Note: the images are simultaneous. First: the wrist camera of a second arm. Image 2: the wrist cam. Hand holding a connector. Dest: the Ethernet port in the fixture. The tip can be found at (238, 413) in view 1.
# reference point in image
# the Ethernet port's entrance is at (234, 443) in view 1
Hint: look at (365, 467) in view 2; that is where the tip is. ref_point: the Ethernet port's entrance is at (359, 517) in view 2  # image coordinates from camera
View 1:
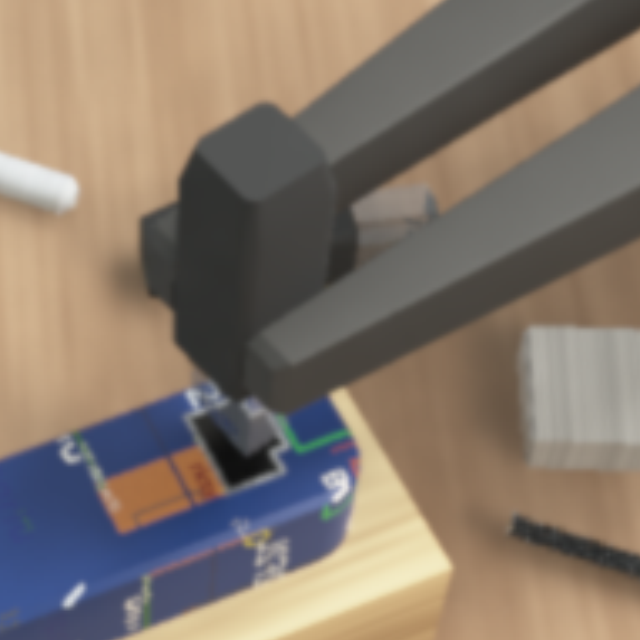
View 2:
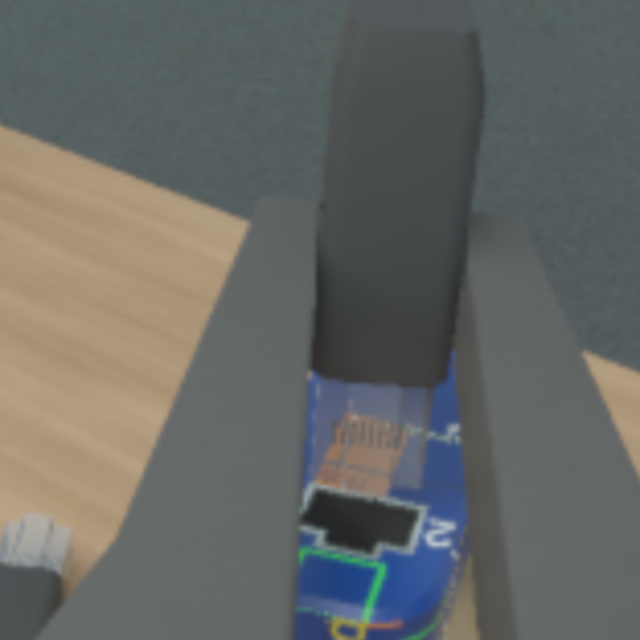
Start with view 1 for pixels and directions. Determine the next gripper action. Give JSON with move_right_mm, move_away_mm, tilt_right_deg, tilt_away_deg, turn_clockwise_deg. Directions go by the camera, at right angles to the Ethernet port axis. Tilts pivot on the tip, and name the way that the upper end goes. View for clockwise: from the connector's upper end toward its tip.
{"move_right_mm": -0.2, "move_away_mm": -0.1, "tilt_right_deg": 0, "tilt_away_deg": 0, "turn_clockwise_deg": 13}
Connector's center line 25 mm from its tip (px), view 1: (248, 296)
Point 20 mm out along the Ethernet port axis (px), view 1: (241, 356)
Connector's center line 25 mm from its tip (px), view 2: (387, 263)
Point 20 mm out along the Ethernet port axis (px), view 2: (376, 365)
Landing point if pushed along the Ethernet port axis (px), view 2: (359, 518)
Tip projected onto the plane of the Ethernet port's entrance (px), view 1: (235, 443)
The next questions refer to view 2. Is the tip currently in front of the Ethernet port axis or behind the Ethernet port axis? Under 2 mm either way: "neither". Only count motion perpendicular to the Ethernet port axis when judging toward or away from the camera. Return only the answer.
neither
